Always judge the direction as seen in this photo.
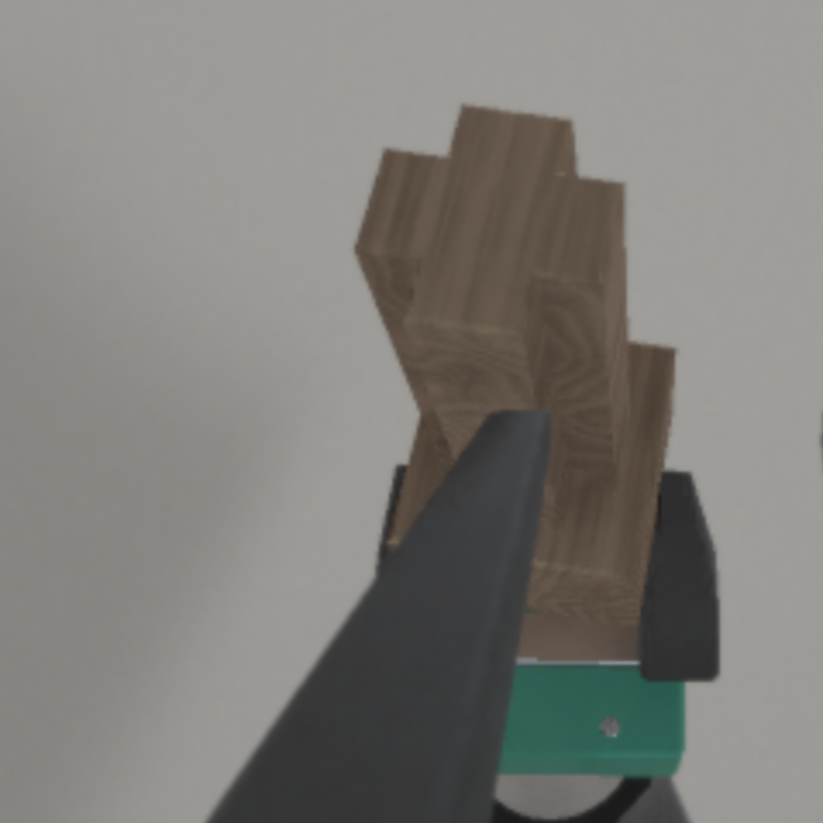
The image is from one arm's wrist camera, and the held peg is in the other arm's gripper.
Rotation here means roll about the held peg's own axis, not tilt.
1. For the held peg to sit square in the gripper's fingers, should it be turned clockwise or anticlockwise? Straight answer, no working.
anticlockwise
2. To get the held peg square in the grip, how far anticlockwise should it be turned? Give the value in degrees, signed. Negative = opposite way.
8
